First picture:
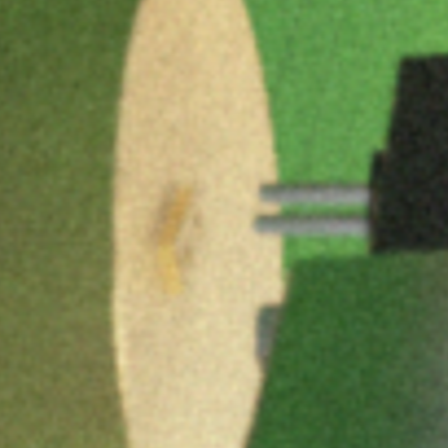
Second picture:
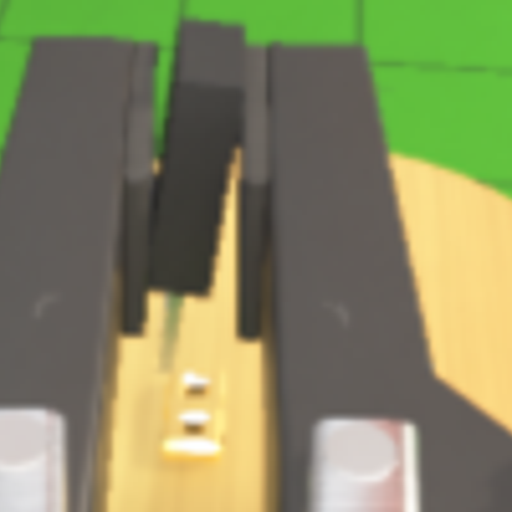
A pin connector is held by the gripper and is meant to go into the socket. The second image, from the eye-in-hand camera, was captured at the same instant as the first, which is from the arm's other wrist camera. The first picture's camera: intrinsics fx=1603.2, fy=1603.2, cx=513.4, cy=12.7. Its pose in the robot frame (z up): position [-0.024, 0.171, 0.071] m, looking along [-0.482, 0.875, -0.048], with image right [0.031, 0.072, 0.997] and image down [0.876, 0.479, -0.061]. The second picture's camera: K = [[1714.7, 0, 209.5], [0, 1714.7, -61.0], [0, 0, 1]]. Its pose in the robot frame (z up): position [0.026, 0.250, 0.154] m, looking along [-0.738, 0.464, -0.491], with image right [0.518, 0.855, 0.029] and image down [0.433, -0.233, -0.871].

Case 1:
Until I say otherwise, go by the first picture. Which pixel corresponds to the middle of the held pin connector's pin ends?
(256, 208)
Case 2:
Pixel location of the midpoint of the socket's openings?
(193, 239)
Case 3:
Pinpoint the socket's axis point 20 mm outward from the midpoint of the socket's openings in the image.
(396, 227)
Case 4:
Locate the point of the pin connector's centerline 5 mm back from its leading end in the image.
(308, 208)
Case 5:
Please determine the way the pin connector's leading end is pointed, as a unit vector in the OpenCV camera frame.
[-1.00, 0.00, -0.05]
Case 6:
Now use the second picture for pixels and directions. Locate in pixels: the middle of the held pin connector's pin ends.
(165, 351)
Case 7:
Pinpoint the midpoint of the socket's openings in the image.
(194, 405)
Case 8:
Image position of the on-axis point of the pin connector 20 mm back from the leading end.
(191, 181)
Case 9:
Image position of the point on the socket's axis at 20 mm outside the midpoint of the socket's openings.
(199, 247)
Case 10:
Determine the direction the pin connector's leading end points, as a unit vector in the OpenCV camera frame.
[-0.13, 0.89, 0.44]
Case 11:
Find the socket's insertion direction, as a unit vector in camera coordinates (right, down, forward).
[-0.03, 0.87, 0.49]
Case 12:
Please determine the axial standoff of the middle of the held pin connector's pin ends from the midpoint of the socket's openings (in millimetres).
6.6
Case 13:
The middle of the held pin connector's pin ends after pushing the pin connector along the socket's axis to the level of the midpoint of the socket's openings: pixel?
(164, 401)
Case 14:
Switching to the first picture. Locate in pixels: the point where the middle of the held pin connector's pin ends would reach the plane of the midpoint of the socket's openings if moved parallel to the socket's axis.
(189, 212)
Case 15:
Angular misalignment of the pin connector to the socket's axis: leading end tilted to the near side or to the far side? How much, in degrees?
6° to the near side
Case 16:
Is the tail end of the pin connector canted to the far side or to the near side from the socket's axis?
far side
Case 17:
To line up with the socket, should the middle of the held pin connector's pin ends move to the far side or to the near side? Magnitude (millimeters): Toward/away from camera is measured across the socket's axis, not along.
1.4 mm to the far side
